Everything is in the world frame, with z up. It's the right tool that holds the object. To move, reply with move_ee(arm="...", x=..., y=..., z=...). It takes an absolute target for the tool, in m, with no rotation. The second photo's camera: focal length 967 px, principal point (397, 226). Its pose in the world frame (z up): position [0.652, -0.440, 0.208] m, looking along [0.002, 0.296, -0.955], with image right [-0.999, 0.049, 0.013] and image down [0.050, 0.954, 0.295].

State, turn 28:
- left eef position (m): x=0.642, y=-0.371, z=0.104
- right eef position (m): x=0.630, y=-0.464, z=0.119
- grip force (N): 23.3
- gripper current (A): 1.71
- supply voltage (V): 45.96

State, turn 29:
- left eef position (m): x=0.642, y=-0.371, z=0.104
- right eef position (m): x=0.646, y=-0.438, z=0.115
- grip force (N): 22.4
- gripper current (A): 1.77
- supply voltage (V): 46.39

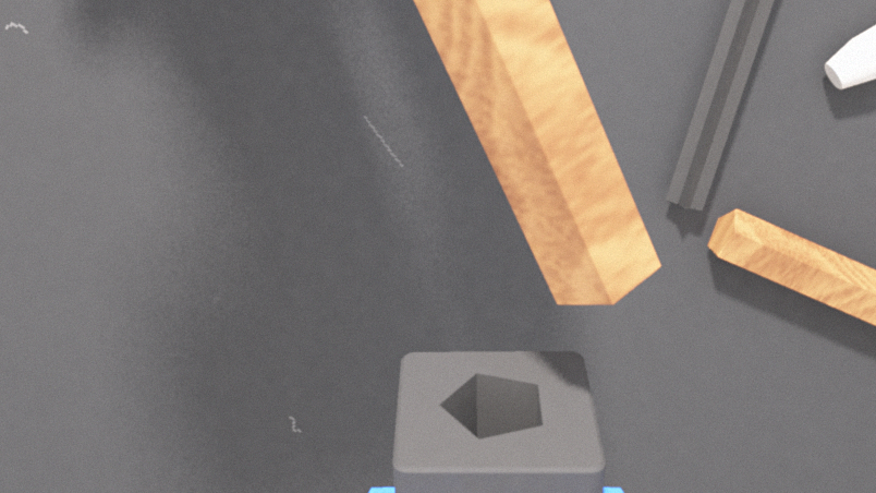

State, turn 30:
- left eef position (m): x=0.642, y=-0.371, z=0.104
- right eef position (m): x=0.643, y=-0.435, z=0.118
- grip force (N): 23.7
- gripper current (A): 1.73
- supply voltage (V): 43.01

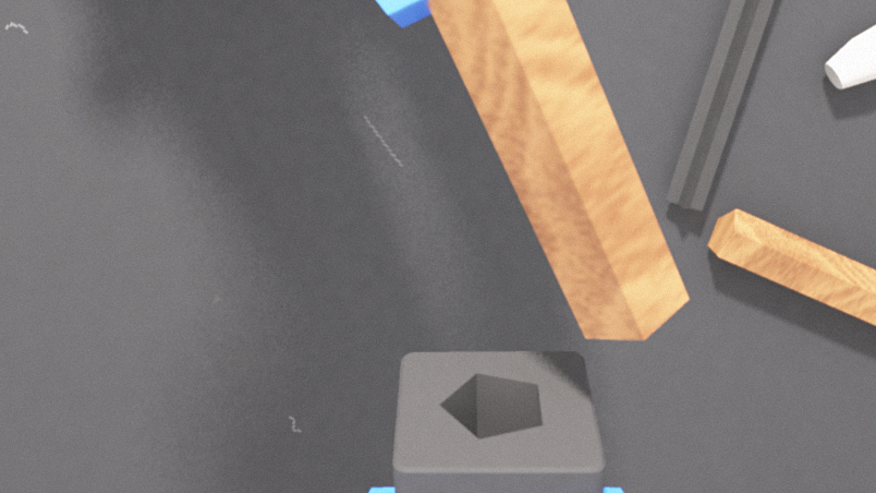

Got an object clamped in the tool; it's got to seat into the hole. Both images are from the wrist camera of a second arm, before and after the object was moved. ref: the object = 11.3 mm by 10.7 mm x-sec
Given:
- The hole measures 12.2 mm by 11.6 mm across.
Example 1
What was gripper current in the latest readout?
1.73 A
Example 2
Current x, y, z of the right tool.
x=0.643, y=-0.435, z=0.118
